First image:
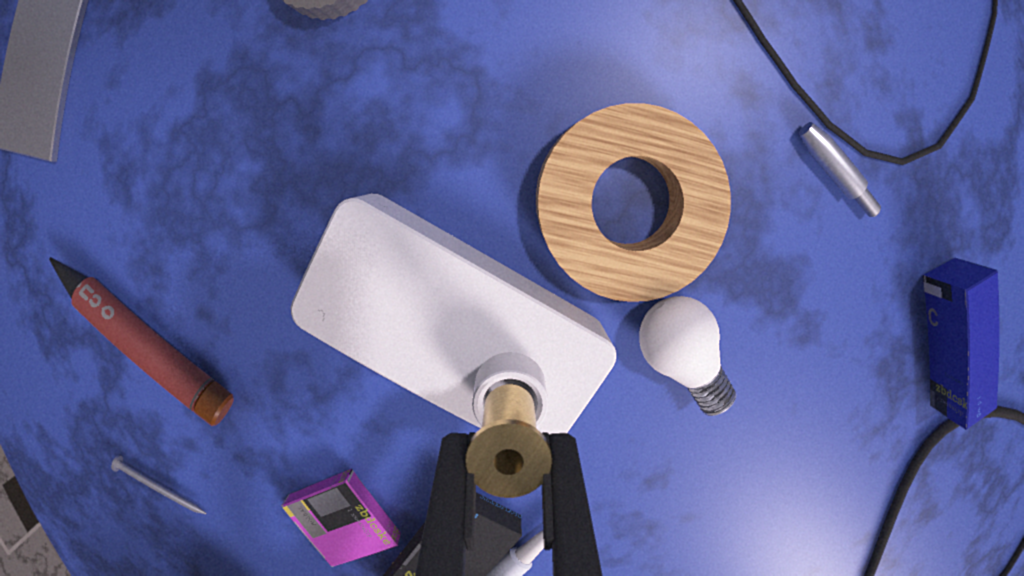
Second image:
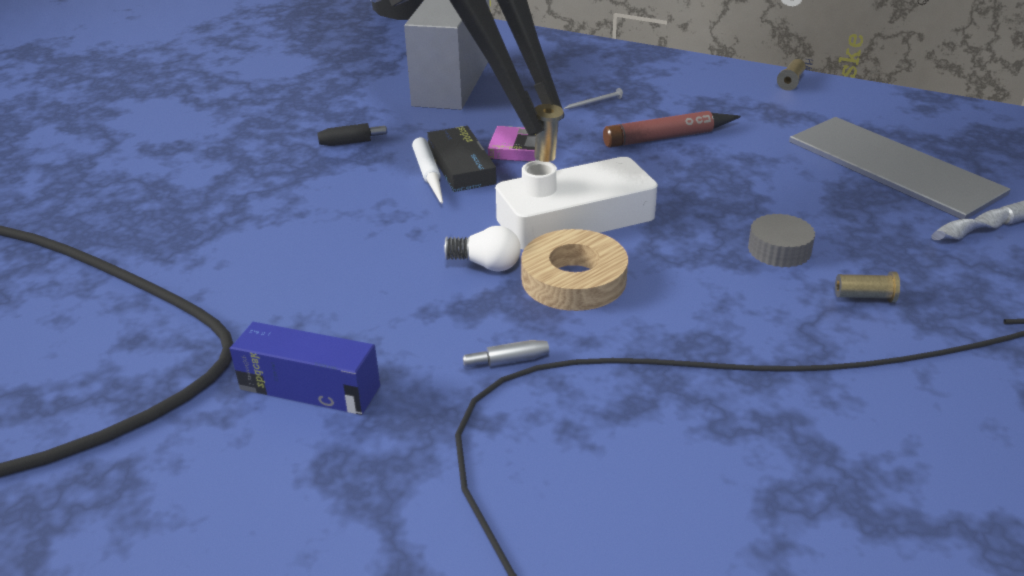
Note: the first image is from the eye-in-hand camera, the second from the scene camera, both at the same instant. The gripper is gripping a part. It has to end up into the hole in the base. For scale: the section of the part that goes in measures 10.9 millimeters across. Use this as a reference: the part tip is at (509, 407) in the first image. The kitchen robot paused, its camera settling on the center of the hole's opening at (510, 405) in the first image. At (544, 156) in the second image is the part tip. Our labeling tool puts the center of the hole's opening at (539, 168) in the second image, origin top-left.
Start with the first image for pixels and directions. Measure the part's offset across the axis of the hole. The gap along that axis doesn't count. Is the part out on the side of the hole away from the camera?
No
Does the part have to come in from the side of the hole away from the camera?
No
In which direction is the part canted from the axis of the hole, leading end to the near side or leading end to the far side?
far side
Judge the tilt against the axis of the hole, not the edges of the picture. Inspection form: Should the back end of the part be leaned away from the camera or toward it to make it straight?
The back end should be leaned 5° away from the camera.
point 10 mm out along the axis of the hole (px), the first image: (510, 425)
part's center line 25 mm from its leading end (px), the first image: (508, 459)
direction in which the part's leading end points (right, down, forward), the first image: [0.00, -0.14, 0.99]
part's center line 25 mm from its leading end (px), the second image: (548, 112)
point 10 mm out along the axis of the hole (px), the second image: (539, 151)
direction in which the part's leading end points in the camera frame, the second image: [-0.05, 0.78, 0.62]
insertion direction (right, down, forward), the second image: [0.02, 0.81, 0.58]
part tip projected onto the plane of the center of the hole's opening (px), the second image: (544, 170)
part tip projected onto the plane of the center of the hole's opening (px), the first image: (509, 392)
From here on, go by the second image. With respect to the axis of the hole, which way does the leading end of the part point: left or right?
left
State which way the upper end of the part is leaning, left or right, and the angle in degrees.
Right, 4 degrees
